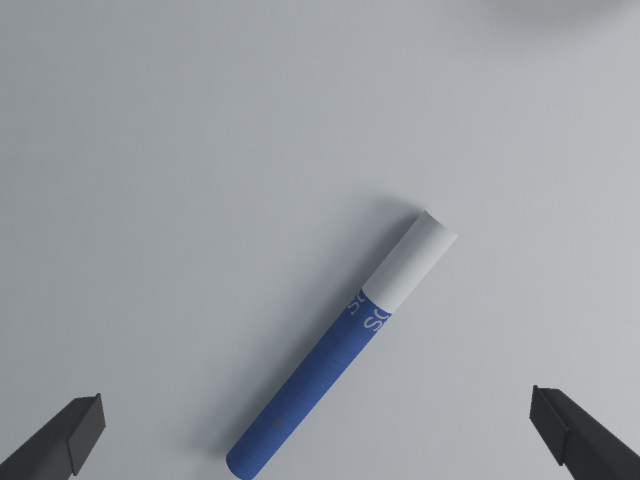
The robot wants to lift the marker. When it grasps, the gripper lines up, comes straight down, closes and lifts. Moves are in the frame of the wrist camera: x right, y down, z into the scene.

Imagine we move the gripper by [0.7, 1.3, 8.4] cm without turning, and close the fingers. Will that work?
No

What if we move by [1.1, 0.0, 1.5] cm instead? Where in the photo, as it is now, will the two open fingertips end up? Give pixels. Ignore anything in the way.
[169, 390] and [549, 383]

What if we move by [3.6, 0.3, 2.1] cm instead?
[266, 396] and [630, 389]

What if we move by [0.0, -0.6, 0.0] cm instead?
[103, 383] and [530, 375]

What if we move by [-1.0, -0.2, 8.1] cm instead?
[166, 337] and [421, 332]

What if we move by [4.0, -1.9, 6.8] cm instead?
[290, 296] and [563, 291]

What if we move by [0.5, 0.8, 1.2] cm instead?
[142, 424] and [532, 417]
